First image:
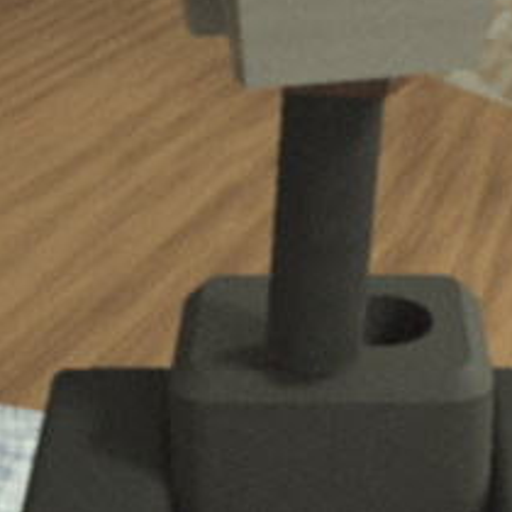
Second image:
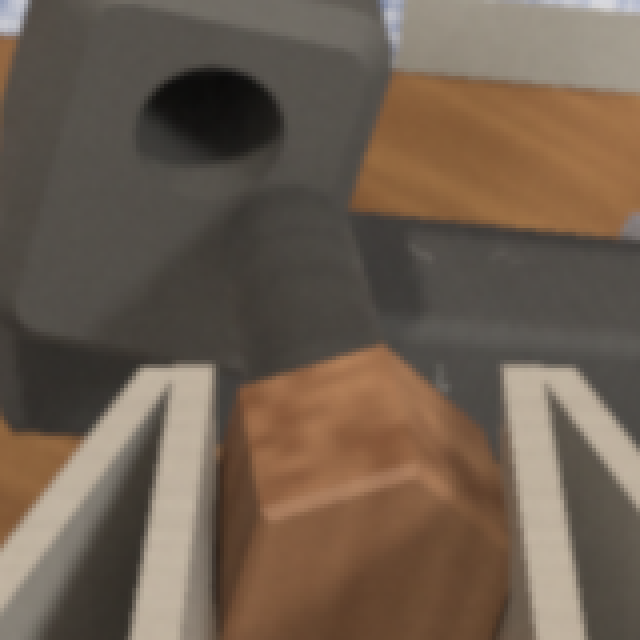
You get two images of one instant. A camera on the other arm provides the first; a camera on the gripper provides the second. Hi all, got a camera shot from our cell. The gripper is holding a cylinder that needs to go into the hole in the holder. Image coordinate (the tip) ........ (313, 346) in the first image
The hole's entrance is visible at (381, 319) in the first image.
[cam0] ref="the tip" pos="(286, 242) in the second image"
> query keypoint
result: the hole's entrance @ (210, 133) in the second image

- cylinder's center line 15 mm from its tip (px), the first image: (326, 188)
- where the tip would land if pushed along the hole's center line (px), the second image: (285, 234)
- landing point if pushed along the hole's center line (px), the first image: (313, 357)
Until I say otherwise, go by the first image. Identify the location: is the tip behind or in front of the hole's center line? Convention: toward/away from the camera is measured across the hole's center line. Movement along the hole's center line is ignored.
in front
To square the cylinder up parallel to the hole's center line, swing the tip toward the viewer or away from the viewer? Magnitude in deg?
1° toward
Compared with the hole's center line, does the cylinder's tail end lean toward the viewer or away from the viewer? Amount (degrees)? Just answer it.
1° toward
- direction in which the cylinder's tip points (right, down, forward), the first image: [-0.08, 0.94, 0.32]
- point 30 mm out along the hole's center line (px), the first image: (385, 2)
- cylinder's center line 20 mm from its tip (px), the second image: (327, 410)
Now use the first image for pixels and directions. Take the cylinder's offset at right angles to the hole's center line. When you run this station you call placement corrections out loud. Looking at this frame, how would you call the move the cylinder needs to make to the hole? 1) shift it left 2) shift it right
2
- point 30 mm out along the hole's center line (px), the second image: (237, 417)
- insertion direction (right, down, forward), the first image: [-0.01, 0.95, 0.30]
